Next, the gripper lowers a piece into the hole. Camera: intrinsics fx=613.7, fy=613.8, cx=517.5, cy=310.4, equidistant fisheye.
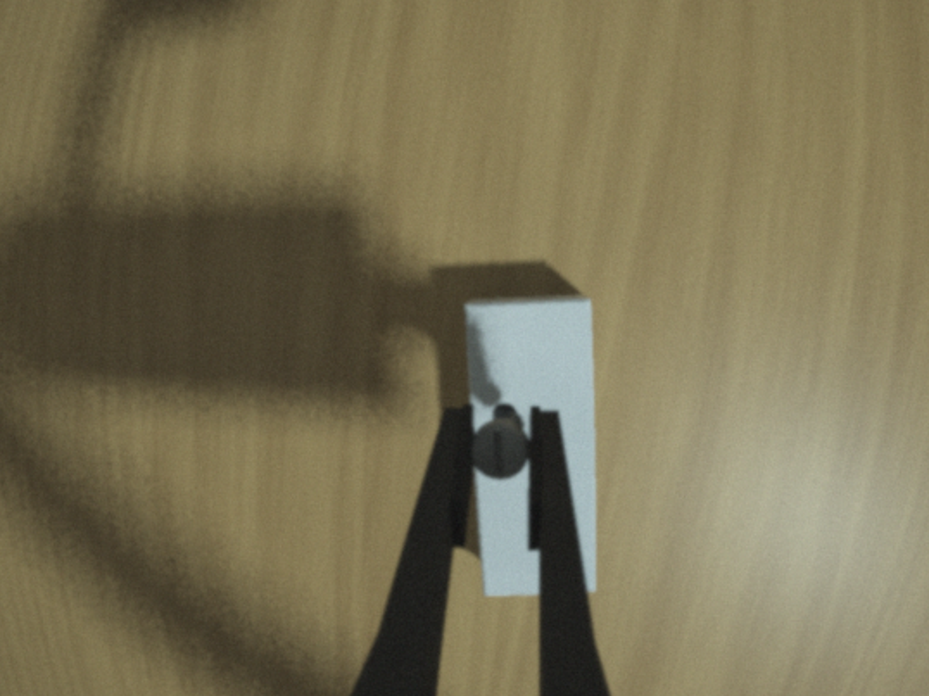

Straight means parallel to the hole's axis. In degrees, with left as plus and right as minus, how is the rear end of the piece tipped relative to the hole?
+4°
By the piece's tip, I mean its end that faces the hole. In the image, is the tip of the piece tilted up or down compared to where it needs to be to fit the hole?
down
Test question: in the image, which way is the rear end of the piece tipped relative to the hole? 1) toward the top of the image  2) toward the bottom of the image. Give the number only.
1
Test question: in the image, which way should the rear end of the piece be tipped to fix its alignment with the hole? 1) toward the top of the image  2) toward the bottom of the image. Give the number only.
2
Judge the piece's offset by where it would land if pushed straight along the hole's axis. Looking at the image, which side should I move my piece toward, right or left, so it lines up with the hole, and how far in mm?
Left, 2 mm
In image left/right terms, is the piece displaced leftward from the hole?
No
